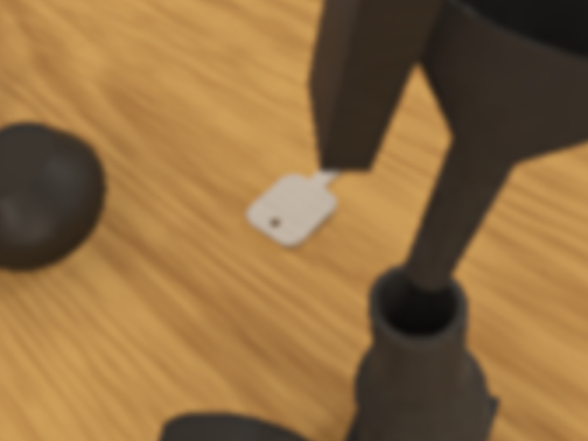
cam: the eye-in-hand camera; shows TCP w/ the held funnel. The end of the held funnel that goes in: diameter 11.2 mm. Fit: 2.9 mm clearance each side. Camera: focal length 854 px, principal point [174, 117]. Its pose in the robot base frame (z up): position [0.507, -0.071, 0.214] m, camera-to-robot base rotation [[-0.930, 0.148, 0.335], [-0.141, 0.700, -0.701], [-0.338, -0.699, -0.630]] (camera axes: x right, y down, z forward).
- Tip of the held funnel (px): [427, 270]
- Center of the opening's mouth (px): [417, 302]
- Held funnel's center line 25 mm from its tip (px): [466, 186]
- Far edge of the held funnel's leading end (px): [426, 251]
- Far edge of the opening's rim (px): [416, 268]
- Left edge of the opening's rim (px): [376, 301]
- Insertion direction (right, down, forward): [0.22, 0.68, 0.70]
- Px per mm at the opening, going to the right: 4.9
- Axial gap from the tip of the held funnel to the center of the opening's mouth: 20.5 mm
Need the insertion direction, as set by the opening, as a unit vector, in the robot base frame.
[0.13, -0.05, -0.99]
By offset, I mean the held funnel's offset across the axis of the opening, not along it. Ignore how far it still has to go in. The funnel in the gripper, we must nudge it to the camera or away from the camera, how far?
Away from the camera, 5.0 mm.
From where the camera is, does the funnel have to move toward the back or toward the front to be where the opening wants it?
back
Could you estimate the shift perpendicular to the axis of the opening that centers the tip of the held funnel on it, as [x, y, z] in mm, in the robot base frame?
[1.9, -5.1, 0.5]
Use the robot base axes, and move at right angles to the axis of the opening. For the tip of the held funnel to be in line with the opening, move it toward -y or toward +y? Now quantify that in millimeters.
5.1 mm -y
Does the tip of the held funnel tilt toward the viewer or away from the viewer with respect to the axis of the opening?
Toward
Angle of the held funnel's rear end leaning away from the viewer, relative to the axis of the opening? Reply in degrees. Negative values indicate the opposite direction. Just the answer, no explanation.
+3.3
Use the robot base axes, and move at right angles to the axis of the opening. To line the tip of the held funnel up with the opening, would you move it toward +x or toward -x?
+x
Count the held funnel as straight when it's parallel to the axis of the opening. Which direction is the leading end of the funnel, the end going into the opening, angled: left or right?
left
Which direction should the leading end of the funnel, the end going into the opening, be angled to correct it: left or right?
right
